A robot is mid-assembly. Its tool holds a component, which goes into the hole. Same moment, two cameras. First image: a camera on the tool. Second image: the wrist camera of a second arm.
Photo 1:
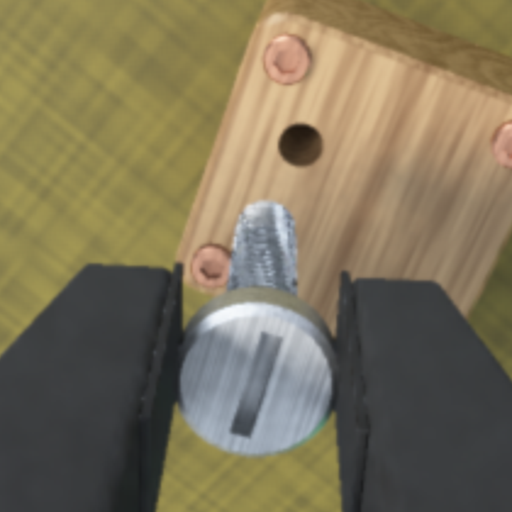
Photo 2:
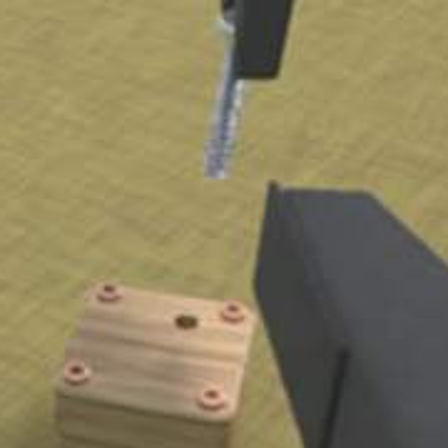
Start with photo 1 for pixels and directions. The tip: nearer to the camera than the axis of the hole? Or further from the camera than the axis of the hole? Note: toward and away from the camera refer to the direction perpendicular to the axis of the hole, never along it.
Nearer

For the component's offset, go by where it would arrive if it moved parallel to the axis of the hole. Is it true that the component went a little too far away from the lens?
No

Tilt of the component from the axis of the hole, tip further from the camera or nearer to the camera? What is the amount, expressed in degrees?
6° further

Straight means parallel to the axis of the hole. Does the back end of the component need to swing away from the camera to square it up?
Yes

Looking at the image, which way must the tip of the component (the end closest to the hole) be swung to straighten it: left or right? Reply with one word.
right

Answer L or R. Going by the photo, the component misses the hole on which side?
L

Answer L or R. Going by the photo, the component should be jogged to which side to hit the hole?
R
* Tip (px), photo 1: [265, 227]
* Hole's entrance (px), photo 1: [300, 145]
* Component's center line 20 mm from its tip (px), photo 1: [261, 294]
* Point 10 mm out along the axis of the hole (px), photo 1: [296, 168]
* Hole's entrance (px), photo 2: [186, 322]
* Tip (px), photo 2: [214, 172]
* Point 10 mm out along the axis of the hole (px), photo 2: [188, 289]
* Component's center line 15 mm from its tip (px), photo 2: [225, 116]
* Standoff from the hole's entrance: 42.2 mm
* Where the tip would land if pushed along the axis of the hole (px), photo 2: [203, 317]
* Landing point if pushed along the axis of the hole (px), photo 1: [290, 113]

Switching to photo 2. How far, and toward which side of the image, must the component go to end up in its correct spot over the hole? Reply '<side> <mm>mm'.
left 4.0mm

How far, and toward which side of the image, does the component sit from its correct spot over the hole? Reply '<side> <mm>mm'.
right 4.0mm

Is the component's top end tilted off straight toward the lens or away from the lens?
Toward the lens, 2 degrees.

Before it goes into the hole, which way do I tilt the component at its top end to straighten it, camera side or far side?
Far side
